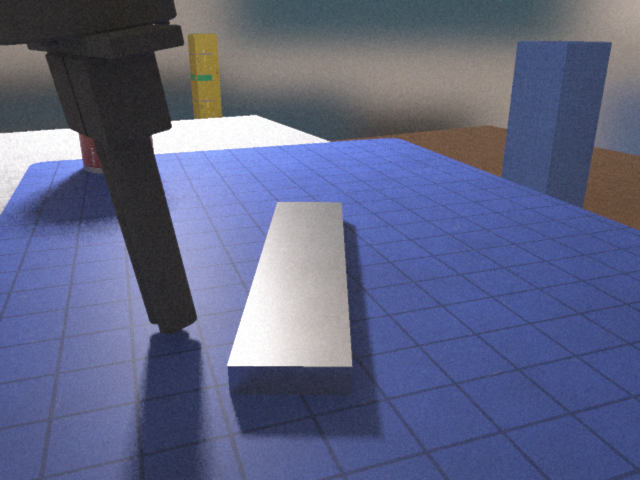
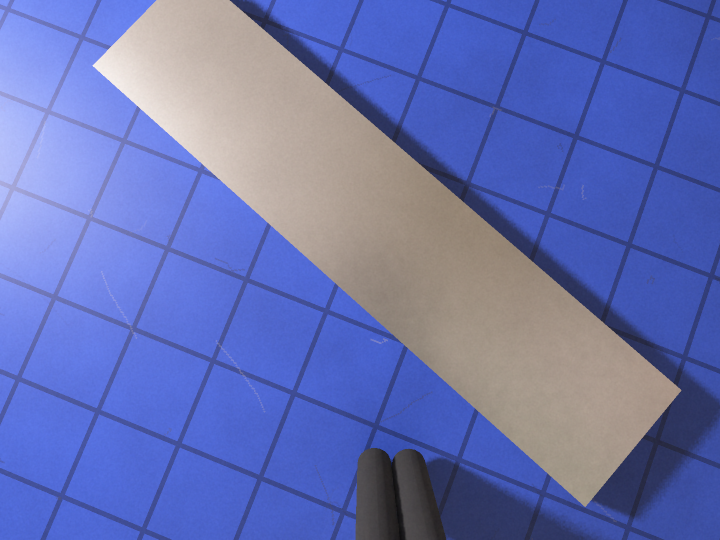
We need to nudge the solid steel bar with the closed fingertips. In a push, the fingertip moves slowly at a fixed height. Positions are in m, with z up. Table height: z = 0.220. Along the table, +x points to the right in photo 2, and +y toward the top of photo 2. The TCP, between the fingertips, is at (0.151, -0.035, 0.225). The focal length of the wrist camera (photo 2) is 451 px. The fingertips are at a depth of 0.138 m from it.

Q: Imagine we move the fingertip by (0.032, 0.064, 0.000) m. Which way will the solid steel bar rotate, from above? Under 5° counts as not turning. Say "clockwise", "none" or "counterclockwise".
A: counterclockwise
